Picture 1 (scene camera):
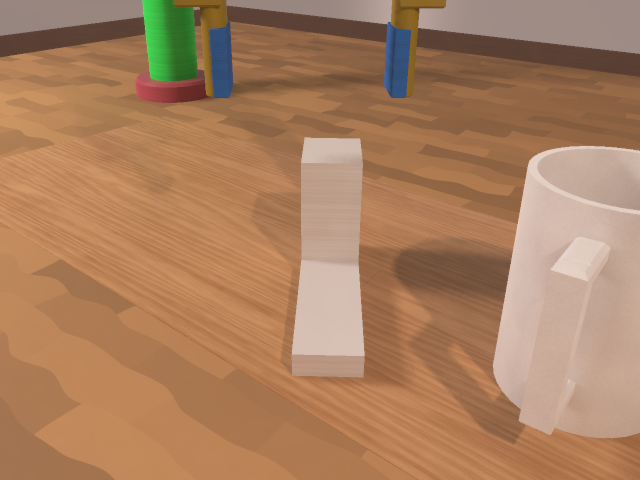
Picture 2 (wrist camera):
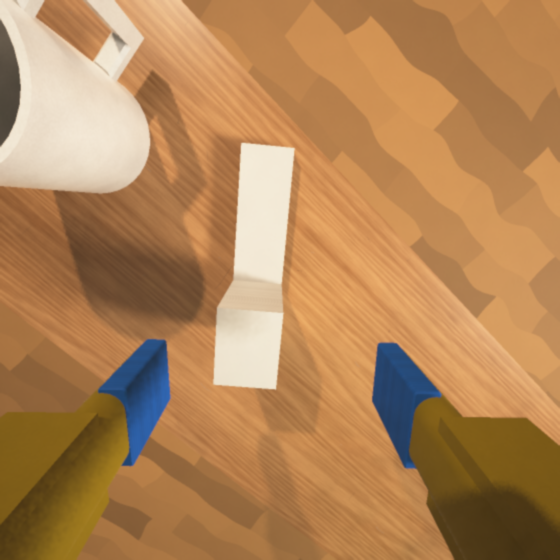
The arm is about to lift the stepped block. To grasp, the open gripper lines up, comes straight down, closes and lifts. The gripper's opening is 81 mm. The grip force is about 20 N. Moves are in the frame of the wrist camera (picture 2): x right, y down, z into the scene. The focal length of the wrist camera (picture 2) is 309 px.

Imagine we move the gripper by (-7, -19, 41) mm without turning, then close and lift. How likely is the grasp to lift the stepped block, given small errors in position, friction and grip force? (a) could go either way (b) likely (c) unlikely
b

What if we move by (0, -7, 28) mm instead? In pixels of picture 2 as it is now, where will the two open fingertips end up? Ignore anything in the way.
(189, 337) and (356, 340)

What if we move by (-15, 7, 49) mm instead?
(173, 357) and (320, 359)

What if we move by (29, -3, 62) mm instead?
(255, 334) and (391, 336)

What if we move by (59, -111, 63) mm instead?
(304, 152) and (439, 155)

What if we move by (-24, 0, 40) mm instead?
(150, 347) and (304, 350)

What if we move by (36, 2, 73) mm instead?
(268, 339) and (396, 341)
